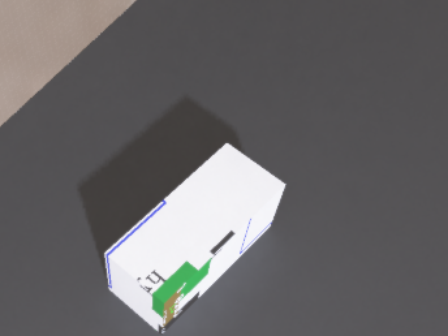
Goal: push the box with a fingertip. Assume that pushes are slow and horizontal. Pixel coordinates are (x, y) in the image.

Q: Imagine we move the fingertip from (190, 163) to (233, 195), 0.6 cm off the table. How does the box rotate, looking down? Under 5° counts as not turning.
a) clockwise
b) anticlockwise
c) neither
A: a
